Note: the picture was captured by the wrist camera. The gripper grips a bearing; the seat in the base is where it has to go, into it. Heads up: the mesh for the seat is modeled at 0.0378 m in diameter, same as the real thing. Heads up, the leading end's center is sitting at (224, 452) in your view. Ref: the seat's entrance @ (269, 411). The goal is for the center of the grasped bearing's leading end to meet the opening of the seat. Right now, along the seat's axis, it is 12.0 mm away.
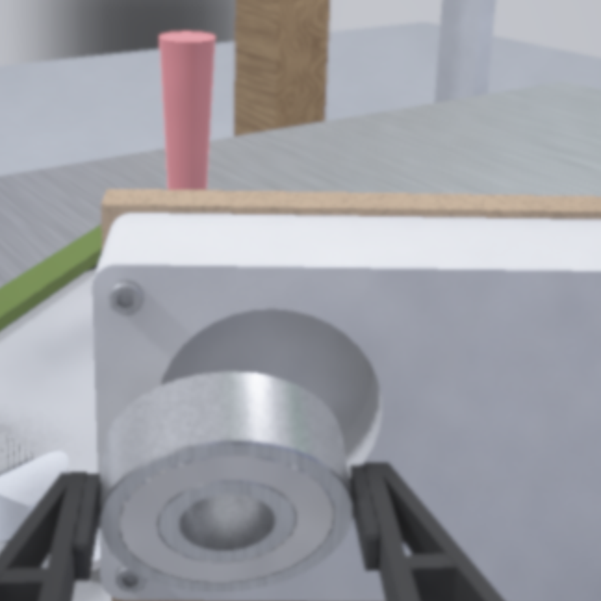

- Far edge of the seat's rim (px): (270, 507)
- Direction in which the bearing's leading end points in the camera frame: [-0.06, -0.58, 0.81]
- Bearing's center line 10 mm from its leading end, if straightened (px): (223, 493)
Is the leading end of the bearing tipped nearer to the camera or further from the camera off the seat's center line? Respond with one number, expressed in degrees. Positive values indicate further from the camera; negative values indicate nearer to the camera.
-18.9
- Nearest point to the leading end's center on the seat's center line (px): (271, 454)
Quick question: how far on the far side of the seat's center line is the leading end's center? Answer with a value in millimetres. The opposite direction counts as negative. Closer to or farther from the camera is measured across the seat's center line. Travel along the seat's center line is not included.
0
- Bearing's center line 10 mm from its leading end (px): (226, 510)
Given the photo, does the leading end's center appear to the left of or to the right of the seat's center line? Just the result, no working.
Left
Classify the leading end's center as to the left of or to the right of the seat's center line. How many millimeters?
7 mm left
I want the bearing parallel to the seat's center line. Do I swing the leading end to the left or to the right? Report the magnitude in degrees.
2.7° right
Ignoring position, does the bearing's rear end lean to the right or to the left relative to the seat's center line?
Right
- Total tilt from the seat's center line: 19.1°
